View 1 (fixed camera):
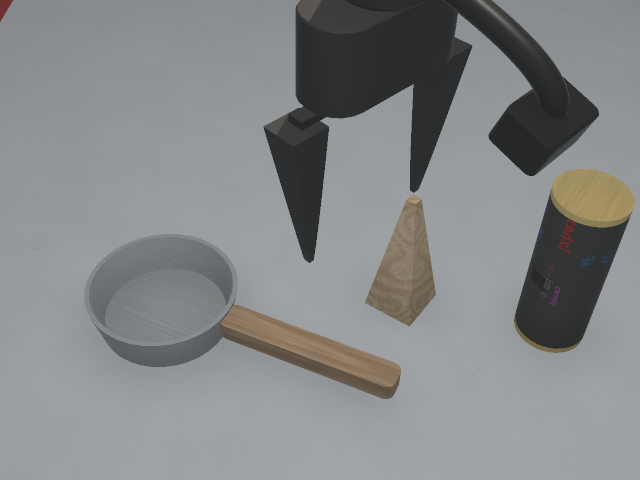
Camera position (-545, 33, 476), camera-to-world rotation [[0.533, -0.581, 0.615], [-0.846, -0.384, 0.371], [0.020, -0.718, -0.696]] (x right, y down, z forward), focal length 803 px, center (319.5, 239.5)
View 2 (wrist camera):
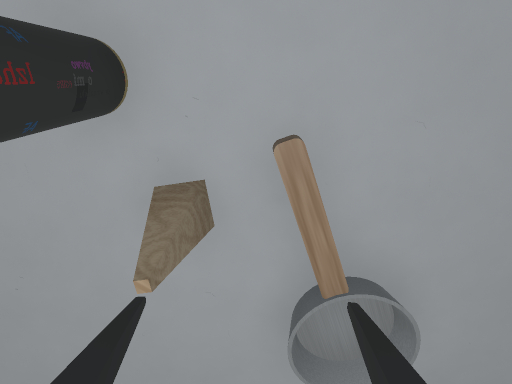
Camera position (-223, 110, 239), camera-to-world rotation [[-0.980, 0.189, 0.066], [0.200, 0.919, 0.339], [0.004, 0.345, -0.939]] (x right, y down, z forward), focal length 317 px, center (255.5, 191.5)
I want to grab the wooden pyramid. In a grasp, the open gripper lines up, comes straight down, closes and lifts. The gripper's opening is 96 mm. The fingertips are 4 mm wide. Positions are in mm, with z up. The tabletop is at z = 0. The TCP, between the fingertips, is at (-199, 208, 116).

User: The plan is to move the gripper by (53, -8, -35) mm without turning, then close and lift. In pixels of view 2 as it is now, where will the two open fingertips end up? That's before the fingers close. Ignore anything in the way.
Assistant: (73, 264) and (239, 269)

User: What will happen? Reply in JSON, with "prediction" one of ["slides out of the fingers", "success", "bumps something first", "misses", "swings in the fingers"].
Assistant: {"prediction": "success"}

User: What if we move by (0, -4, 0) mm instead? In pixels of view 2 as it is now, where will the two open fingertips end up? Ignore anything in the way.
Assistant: (142, 291) and (346, 297)

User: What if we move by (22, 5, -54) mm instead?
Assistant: (142, 255) and (291, 260)

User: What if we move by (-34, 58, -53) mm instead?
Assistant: (245, 308) and (384, 312)

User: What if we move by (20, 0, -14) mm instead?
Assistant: (117, 287) and (301, 293)
